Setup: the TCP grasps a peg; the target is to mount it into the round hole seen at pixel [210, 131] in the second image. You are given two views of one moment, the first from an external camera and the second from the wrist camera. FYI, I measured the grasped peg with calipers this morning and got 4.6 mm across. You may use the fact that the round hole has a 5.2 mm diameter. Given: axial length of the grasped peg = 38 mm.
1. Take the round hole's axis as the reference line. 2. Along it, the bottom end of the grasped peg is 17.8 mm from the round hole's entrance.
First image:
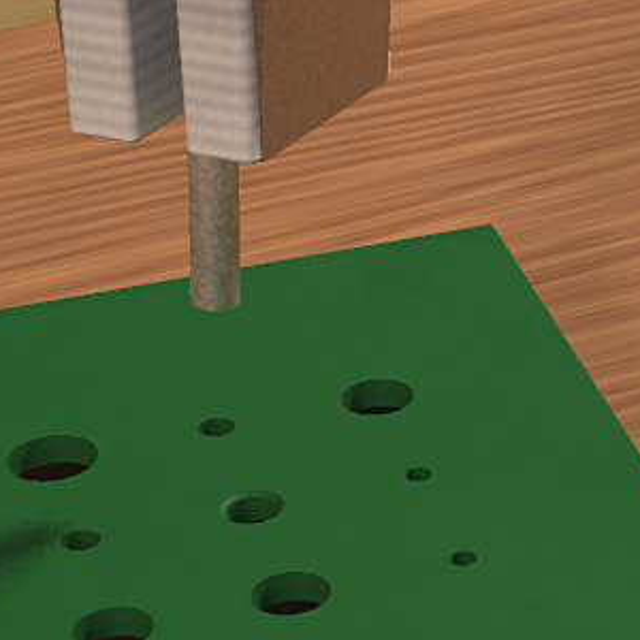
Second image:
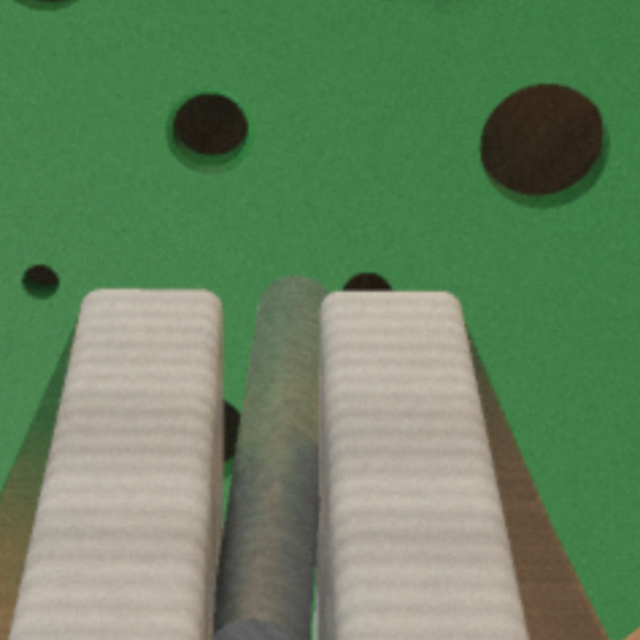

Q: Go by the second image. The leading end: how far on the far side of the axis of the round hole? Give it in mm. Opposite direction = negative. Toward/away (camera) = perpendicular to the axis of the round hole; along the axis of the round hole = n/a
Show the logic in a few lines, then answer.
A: The second image: leading end at (296, 310), round hole at (210, 131)
The first image: leading end at (215, 300), round hole at (252, 506)
Let g be the gap along the axis, d the offset away from the second image's camera, and s the offset to the right in the second image
s ≈ 6.0 mm
In the second image it looks 10.2 mm out along the axis: 0.26 g + 0.96 d - 0.08 s = 10.2
In the first image it looks 19.7 mm out along the axis: 0.86 g + 0.42 d + 0.3 s = 19.7
Solving: g = 17.7 mm, d = 6.3 mm
So: 6.3
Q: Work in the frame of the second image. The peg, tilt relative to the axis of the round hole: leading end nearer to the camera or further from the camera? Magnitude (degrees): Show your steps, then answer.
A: If it were straight, the peg would be seen about 20° from end-on
It's seen about 25° from end-on
Its back end leans 25 - 20 = 5° further from the camera, so its leading end points nearer to the camera
So: 5° nearer
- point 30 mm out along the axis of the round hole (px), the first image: (219, 223)
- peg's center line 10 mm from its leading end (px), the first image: (214, 202)
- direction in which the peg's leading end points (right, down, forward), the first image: [-0.07, 0.88, 0.47]
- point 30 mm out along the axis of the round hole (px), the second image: (193, 273)
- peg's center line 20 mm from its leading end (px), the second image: (277, 469)
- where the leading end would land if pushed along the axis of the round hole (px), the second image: (293, 222)
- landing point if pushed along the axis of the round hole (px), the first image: (234, 463)
